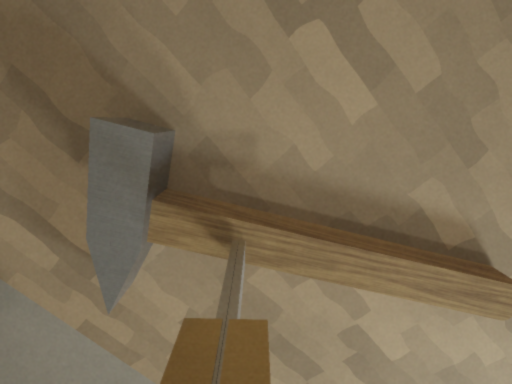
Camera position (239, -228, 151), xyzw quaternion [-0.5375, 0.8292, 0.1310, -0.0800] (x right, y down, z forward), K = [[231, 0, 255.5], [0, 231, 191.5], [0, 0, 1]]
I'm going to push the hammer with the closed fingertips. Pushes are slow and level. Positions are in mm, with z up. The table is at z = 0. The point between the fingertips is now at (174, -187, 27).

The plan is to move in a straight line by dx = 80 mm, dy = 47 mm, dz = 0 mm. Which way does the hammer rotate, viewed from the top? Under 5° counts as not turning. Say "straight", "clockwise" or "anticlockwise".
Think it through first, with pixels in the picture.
The push goes from (238, 250) to (96, 162).
In the picture, it goes mostly left.
The center of mass is at (157, 210). Projected to the push's height, it's at (148, 218).
The push's line passes above the center of mass.
Pushing left, above the center of mass, turns it counterclockwise.
Answer: anticlockwise

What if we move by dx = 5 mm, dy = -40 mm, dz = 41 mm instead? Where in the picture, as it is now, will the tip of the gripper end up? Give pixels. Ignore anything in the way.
(313, 260)
